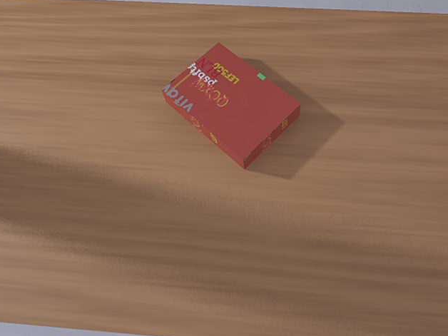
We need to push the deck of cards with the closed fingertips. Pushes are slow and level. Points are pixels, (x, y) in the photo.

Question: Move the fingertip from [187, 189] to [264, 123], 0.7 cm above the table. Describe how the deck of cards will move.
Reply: It slides, and turns counterclockwise by about 35° (seen from above).
